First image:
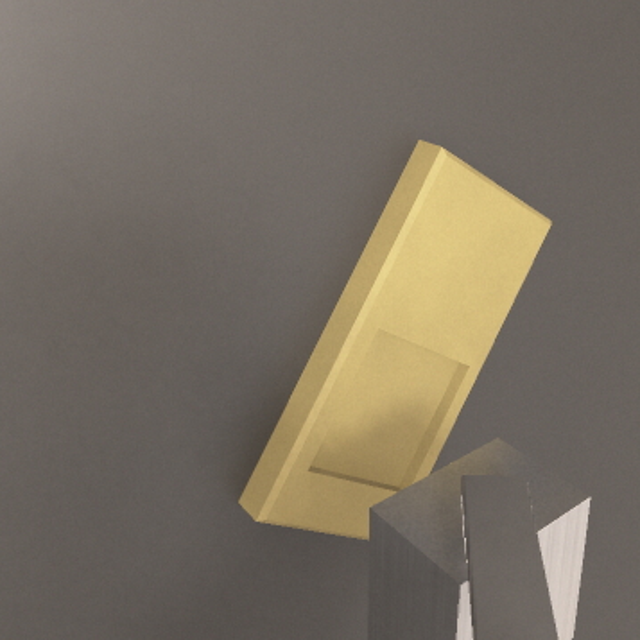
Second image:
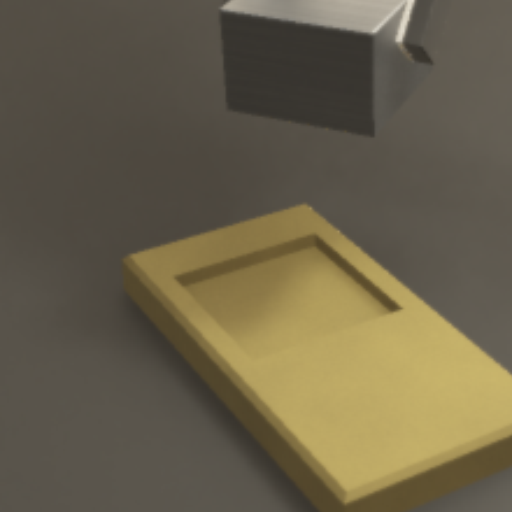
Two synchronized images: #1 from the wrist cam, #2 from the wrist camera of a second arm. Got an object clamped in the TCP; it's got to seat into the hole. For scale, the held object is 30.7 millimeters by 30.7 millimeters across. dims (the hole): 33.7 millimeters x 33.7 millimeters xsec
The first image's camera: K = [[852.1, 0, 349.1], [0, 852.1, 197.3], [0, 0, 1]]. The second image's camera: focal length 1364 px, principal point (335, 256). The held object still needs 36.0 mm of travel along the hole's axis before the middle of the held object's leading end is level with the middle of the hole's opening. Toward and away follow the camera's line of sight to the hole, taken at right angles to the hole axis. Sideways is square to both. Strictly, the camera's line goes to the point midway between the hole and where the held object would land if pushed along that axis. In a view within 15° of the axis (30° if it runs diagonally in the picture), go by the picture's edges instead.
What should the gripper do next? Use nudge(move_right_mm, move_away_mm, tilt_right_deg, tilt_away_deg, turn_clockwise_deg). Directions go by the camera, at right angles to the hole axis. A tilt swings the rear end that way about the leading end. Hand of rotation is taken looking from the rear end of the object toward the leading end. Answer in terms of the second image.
nudge(-9.0, -17.8, 2, 1, 34)
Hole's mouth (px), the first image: (393, 415)
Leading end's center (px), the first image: (433, 540)
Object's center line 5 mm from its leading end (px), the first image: (453, 556)
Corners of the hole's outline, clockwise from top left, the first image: (378, 328), (469, 366), (407, 494), (307, 471)
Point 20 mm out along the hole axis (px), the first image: (454, 459)
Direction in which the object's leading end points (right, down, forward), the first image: [-0.62, -0.27, 0.74]
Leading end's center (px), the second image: (332, 90)
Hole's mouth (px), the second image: (286, 292)
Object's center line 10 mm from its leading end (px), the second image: (330, 43)
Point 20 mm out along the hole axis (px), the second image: (285, 205)
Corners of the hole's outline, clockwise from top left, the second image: (172, 276), (315, 233), (403, 308), (253, 360)
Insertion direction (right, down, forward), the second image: [-0.01, 0.85, 0.53]
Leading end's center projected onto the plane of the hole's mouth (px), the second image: (330, 246)
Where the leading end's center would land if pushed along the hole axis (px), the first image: (320, 444)
